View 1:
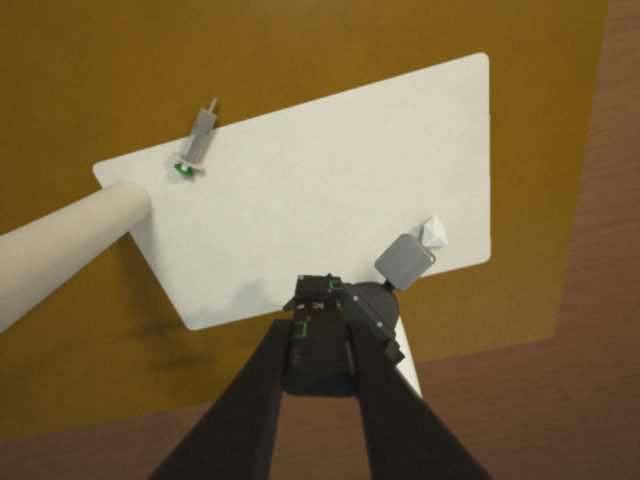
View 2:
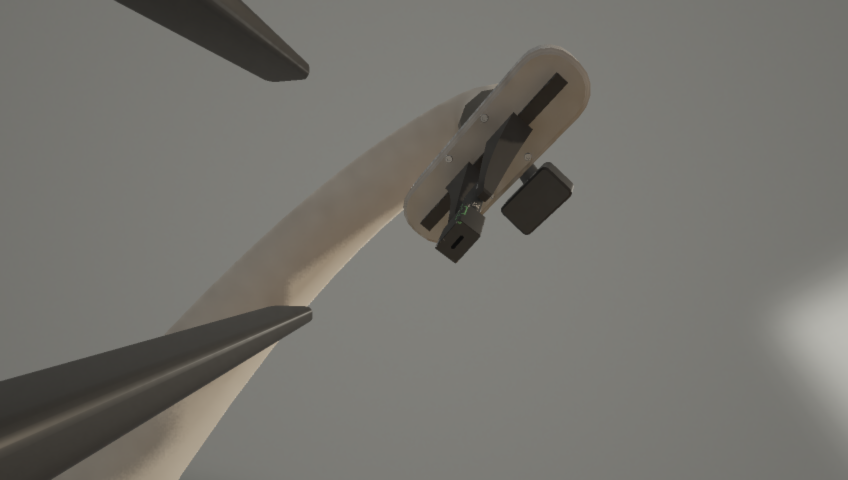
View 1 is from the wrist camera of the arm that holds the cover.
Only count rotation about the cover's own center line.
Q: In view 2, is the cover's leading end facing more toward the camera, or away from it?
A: Toward
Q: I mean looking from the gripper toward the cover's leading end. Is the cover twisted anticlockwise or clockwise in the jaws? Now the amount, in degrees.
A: 3° clockwise
